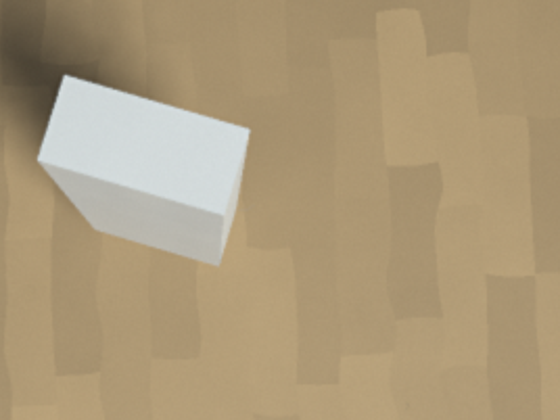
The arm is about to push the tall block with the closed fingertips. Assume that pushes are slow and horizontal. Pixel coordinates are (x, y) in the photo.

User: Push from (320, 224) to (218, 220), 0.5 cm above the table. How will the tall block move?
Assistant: It slides along with almost no turn.

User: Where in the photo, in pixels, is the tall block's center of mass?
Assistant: (156, 189)

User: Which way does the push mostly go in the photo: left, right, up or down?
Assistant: left
